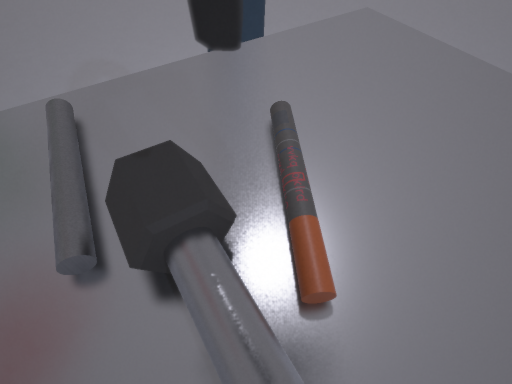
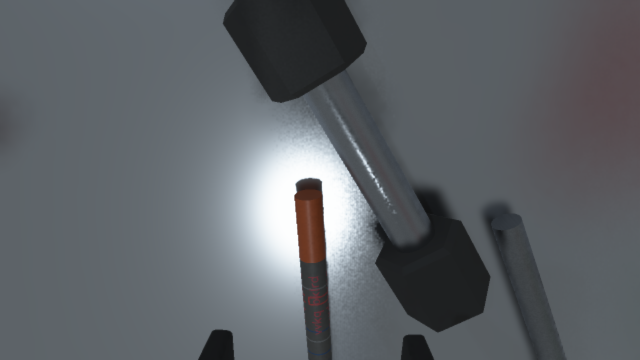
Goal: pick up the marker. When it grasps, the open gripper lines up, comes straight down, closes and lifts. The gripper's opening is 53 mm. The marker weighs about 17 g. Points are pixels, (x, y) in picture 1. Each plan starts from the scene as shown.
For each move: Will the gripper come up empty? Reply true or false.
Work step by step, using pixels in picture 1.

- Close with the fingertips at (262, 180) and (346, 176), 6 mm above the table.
Way in: clear.
The fingers overlap it by 10 mm from their tips.
Width at the pads: 15 mm
Once gripped, the pads press on it head-on.
Weight: about 17 g
Center of mass: (295, 181), 4 mm horizontally from the middle of where it's gripped
The pads can hold that.
Answer: false

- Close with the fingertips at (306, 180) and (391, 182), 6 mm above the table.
Way in: a finger hits the marker at (301, 176).
Answer: true

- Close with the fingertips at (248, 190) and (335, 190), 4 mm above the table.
Way in: clear.
The fingers overlap it by 12 mm from their tips.
Width at the pads: 15 mm
Once gripped, the pads press on it head-on.
Weight: about 17 g
Center of mass: (295, 181), 4 mm horizontally from the middle of where it's gripped
The pads can hold that.
Answer: false

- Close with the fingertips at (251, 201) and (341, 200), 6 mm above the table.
Way in: clear.
The fingers overlap it by 10 mm from their tips.
Width at the pads: 15 mm
Once gripped, the pads press on it head-on.
Weight: about 17 g
Center of mass: (295, 181), 13 mm horizontally from the middle of where it's gripped
The pads can hold that.
Answer: false

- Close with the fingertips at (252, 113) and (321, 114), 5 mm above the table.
Way in: clear.
The fingers overlap it by 11 mm from their tips.
Width at the pads: 15 mm
Once gripped, the pads press on it head-on.
Weight: about 17 g
Center of mass: (295, 181), 68 mm horizontally from the middle of where it's gripped
The pads can hold that.
Answer: false

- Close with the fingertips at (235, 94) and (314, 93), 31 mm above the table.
Way in: clear.
Between the pads: nothing. They close 15 mm short of it.
Answer: true
